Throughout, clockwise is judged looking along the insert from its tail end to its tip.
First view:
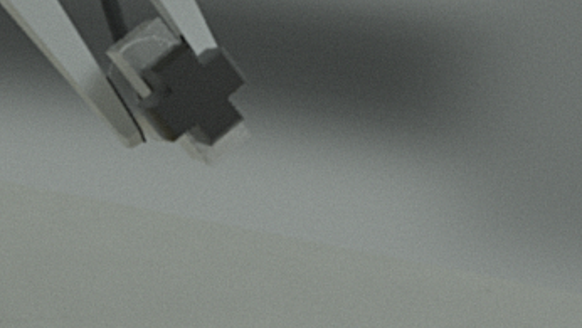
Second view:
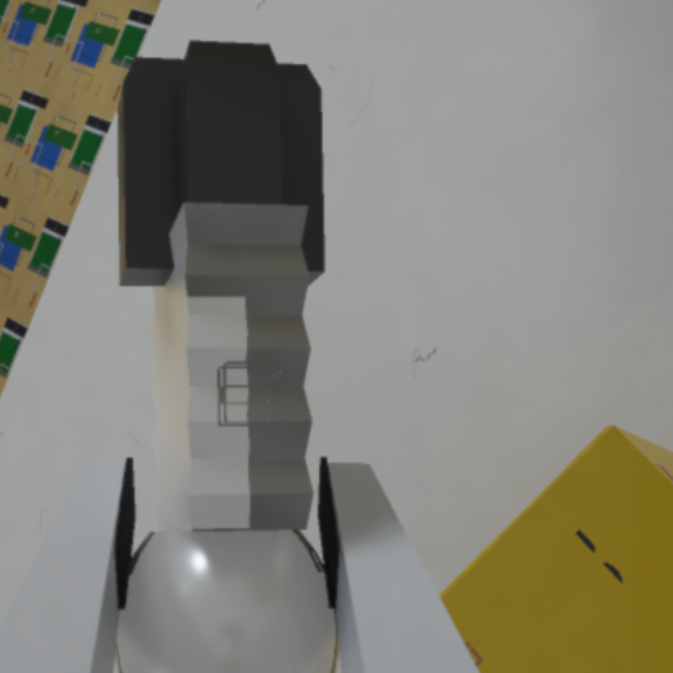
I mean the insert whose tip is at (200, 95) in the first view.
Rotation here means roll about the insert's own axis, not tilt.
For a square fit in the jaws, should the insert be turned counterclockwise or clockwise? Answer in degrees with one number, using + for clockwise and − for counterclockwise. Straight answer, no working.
-8.9
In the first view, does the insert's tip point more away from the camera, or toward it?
toward
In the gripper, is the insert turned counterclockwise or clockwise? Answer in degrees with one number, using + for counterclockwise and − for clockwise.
-8.9
